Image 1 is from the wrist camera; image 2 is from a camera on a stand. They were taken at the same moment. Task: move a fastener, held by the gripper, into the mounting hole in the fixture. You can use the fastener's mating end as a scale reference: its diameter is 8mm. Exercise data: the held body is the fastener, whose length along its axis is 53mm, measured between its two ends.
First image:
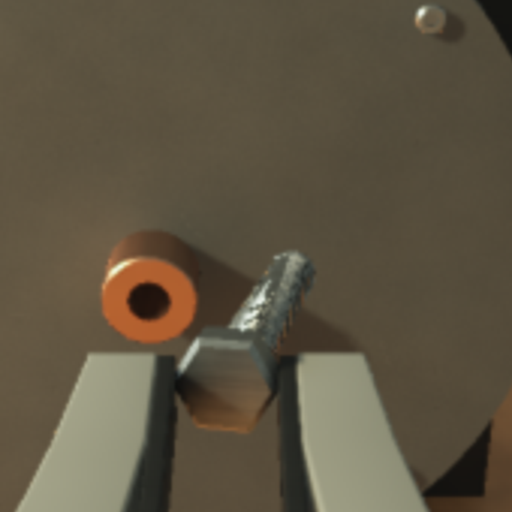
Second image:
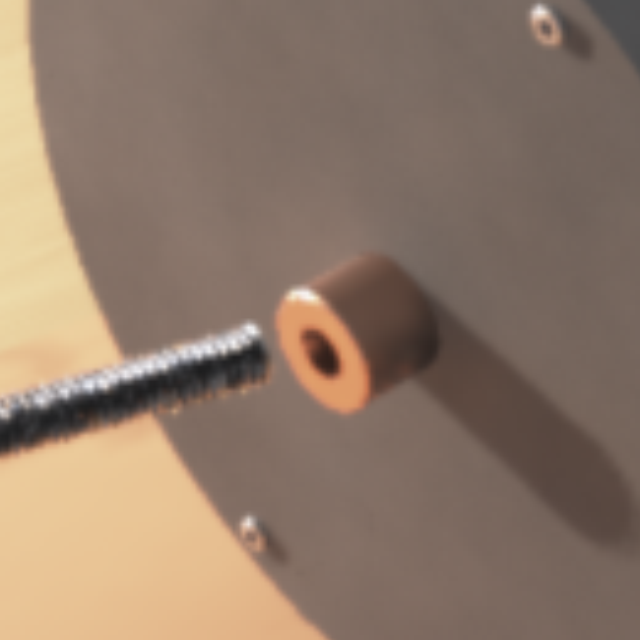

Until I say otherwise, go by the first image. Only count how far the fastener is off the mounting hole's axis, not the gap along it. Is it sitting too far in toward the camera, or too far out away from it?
Too far in toward the camera
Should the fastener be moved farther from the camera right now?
Yes
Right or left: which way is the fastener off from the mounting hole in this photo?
It's off to the right.
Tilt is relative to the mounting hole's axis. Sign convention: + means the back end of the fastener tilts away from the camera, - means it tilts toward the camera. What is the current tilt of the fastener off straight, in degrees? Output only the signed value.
-8
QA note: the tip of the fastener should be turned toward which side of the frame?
Left
